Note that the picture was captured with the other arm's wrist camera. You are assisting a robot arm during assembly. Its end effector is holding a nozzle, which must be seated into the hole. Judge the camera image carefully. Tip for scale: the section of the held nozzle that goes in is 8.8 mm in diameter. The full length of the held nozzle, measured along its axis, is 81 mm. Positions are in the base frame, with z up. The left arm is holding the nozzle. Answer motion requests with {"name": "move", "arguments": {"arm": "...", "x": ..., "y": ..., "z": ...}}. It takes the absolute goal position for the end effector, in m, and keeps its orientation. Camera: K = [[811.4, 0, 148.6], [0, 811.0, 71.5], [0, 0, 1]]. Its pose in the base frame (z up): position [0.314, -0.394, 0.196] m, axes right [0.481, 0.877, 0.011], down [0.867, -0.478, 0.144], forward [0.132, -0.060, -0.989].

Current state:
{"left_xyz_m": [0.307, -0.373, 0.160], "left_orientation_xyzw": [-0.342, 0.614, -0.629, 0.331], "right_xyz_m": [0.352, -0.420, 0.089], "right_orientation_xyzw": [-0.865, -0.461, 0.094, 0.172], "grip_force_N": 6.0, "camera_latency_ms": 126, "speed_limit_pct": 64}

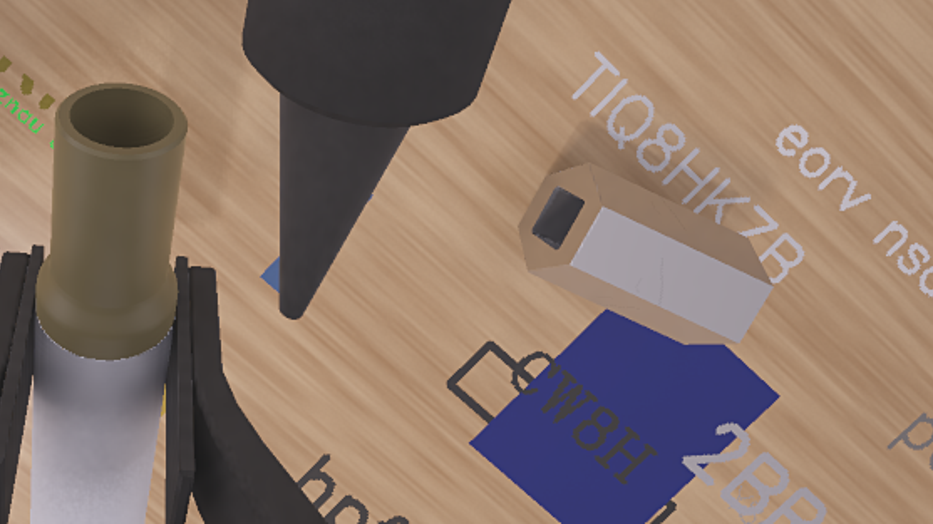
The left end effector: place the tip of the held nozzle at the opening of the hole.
{"name": "move", "arguments": {"arm": "left", "x": 0.294, "y": -0.380, "z": 0.130}}
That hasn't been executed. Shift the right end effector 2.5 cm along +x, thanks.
{"name": "move", "arguments": {"arm": "right", "x": 0.377, "y": -0.420, "z": 0.089}}
